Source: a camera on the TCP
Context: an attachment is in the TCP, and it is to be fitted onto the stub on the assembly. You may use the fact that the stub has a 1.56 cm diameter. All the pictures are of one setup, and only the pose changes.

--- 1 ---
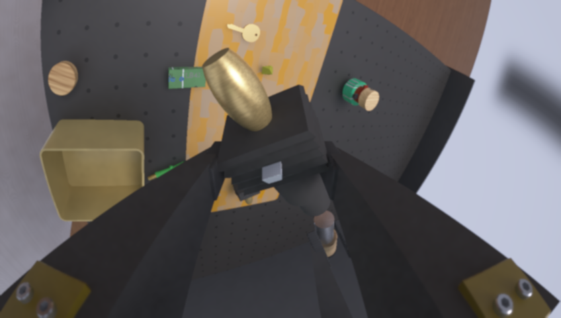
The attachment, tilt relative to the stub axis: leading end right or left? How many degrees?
14° right
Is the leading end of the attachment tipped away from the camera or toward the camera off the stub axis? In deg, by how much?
4° away
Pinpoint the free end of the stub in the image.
x=324, y=219
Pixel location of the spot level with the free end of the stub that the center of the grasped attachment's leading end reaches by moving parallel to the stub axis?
x=317, y=219
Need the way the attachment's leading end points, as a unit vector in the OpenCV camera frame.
[0.42, 0.58, 0.69]

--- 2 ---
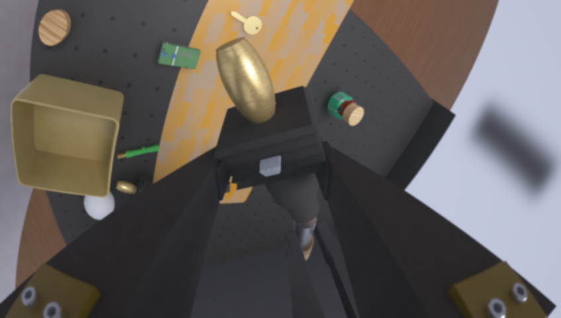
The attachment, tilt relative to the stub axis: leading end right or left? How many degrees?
18° right
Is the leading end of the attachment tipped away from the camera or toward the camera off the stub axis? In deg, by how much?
6° away
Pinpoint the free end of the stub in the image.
x=305, y=219
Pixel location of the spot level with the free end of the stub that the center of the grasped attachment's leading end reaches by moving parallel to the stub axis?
x=302, y=219
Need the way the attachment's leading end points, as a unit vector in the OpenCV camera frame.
[0.31, 0.68, 0.67]

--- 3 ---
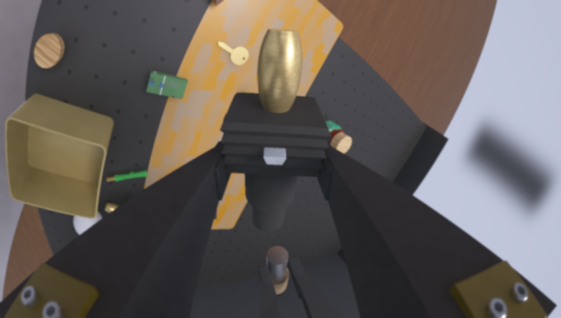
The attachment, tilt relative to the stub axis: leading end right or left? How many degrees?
2° left
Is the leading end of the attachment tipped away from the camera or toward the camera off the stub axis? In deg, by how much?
0°
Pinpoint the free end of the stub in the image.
x=277, y=255
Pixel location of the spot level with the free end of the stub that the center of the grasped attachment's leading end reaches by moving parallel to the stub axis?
x=267, y=242
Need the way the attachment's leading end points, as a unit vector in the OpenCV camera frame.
[-0.08, 0.79, 0.60]

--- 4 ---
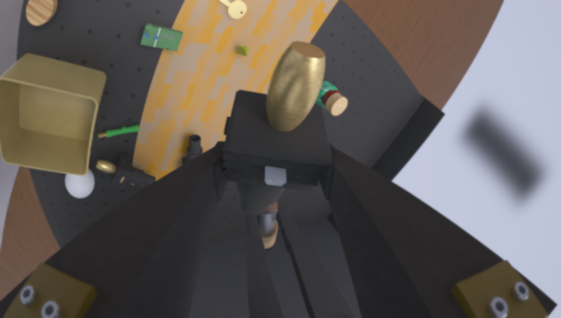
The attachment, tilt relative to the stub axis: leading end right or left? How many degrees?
8° left
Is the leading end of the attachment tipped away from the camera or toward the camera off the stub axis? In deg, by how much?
7° away
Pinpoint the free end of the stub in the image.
x=266, y=204
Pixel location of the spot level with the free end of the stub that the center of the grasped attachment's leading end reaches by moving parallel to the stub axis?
x=254, y=204
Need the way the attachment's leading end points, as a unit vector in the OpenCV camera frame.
[-0.24, 0.58, 0.78]

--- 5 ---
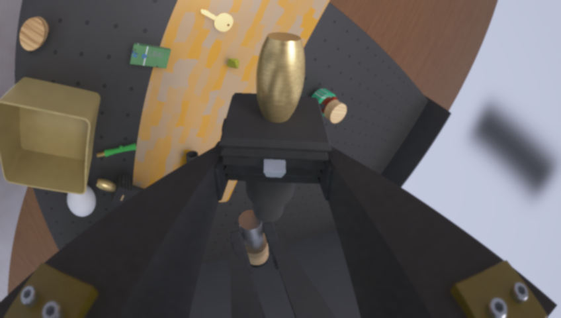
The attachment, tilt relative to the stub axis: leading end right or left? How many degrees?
3° left
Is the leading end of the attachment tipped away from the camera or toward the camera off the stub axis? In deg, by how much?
4° away
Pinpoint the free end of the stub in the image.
x=250, y=219
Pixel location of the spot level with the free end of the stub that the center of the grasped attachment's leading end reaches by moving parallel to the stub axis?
x=268, y=211
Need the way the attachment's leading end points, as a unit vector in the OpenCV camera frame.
[-0.09, 0.68, 0.73]

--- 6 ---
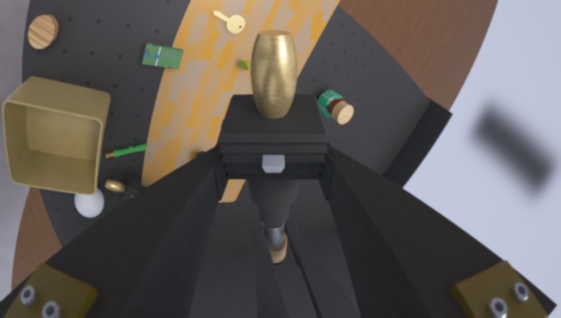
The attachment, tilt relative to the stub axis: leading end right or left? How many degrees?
0°
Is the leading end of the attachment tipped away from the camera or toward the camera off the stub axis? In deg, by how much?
0°
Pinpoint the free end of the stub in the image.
x=273, y=218
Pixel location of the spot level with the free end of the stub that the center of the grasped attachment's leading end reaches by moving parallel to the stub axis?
x=273, y=218
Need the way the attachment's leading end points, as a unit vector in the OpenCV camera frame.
[-0.02, 0.73, 0.69]
